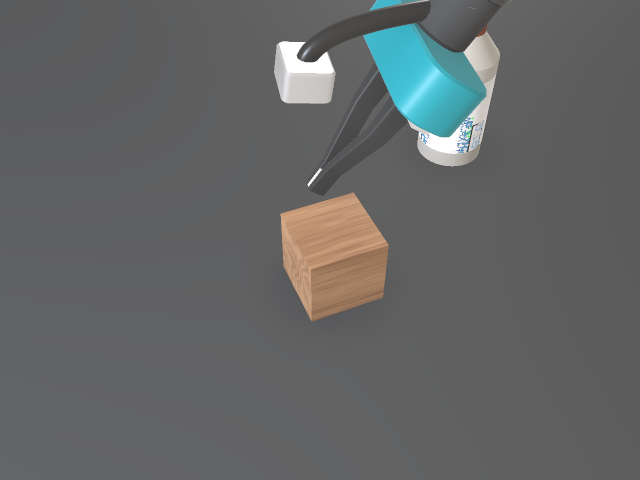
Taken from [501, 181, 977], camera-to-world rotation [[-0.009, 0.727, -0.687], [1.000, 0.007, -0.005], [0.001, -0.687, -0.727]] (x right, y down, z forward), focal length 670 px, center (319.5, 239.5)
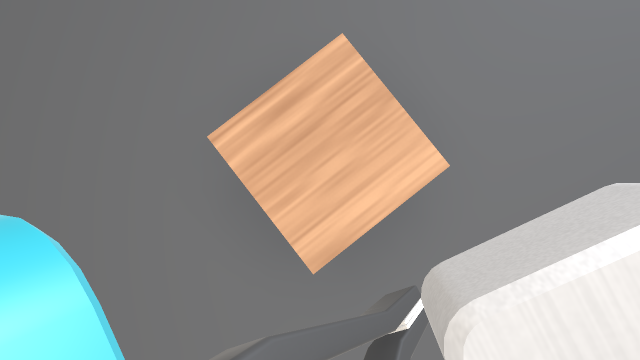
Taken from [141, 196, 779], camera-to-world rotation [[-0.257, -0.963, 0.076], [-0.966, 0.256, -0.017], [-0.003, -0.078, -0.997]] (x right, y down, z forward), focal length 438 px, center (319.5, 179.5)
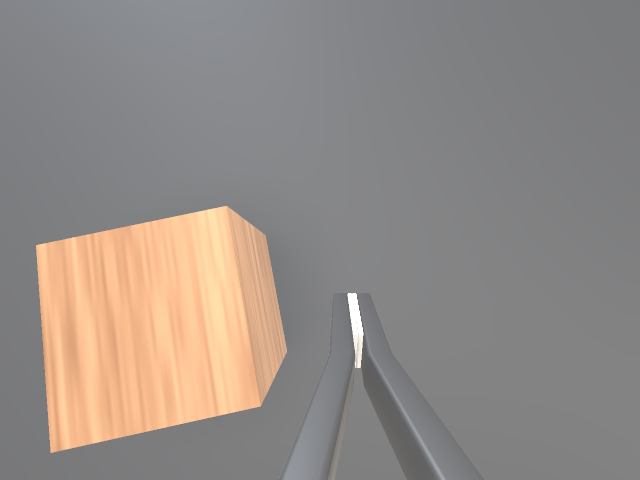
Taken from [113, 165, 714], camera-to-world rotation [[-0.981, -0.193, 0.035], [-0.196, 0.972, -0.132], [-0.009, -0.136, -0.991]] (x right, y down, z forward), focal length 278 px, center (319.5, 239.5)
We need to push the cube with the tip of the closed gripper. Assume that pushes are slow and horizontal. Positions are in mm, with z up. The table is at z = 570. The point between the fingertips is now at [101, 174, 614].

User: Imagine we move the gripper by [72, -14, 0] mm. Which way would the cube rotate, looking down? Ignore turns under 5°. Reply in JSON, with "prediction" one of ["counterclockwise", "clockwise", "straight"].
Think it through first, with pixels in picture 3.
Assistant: The push goes from [351, 309] to [165, 231].
In picture 3, it goes mostly left.
The center of mass is at [190, 310]. Projected to the push's height, it's at [172, 315].
The push's line passes above the center of mass.
Pushing left, above the center of mass, turns it counterclockwise.
Answer: {"prediction": "counterclockwise"}
